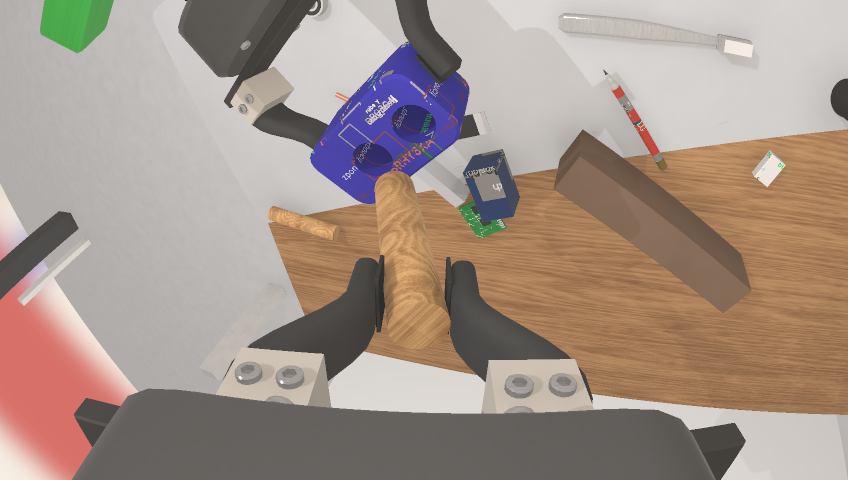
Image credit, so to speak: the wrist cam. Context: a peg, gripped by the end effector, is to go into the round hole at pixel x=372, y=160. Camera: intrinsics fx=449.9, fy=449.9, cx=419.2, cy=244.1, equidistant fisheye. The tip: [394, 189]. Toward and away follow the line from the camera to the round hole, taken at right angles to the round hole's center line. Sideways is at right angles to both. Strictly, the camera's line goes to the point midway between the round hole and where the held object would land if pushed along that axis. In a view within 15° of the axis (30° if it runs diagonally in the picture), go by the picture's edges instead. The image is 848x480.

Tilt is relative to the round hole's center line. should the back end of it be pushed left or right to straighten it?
left
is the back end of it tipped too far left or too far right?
right
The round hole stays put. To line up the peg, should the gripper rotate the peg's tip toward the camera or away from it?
Rotate the tip 22° toward the camera.
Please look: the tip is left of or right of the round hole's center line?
right
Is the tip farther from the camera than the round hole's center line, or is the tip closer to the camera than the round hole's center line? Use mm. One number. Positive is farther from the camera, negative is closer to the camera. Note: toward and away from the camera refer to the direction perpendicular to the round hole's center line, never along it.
7
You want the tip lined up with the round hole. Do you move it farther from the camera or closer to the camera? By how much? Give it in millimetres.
closer, 7 mm
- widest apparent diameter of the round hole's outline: 42 px
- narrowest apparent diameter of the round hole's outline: 32 px
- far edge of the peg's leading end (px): [388, 206]
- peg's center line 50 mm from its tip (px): [406, 254]
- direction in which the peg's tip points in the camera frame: [-0.12, -0.53, 0.84]
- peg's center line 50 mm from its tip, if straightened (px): [360, 282]
